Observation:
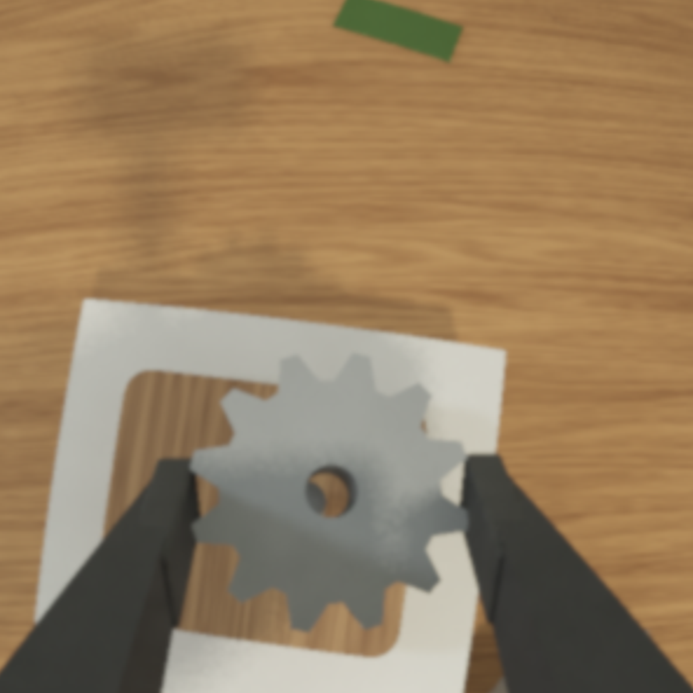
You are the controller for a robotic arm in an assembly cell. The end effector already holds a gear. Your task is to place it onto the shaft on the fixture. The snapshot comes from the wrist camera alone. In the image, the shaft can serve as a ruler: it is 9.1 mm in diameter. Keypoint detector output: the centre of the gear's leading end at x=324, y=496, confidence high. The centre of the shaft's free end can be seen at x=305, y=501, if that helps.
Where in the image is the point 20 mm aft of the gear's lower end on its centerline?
x=331, y=491
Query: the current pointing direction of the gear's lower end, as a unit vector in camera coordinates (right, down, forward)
[-0.03, 0.05, 1.00]
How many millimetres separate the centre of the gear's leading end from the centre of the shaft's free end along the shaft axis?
Unclear from nearly end-on: roughly 4 to 22 mm. A look from the side would help.
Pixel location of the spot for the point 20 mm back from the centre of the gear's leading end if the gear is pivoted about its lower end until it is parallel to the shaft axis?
x=325, y=491
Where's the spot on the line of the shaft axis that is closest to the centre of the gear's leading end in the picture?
x=304, y=498
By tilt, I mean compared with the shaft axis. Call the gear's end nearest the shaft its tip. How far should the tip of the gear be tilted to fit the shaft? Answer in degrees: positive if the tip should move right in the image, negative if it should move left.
+3°
